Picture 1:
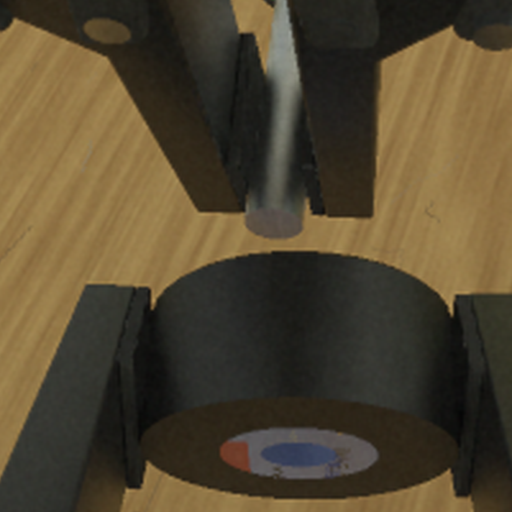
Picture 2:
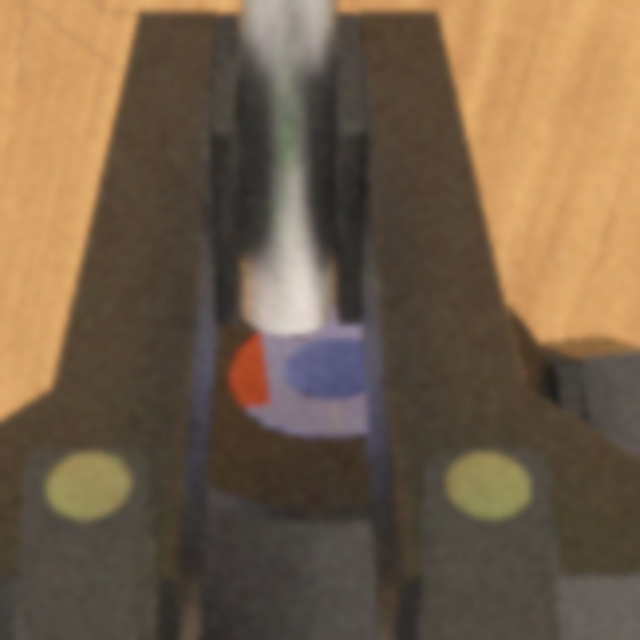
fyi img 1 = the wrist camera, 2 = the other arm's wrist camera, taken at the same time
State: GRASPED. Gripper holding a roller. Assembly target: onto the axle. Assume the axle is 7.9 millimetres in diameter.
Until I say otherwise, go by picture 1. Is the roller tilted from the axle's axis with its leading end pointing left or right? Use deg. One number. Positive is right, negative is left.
-4

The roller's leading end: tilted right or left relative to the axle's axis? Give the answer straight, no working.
Left

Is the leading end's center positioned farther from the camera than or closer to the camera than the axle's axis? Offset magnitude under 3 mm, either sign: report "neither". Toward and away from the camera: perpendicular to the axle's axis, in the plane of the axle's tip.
Farther

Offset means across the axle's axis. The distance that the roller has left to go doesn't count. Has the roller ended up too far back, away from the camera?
Yes

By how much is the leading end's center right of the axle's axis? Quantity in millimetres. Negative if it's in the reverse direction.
5.1

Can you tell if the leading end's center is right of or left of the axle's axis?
Right
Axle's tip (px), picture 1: (273, 224)
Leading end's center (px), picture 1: (301, 319)
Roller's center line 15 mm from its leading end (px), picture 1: (299, 427)
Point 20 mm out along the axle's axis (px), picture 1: (256, 362)
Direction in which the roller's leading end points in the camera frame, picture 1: [0.03, -0.86, 0.50]
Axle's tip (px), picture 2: (288, 308)
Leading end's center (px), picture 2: (334, 367)
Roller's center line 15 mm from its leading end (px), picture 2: (344, 499)
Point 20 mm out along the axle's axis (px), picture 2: (288, 500)
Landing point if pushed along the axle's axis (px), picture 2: (335, 267)
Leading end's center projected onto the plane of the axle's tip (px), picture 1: (308, 250)

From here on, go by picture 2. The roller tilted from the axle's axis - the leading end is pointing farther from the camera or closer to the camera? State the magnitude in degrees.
Closer, 1°
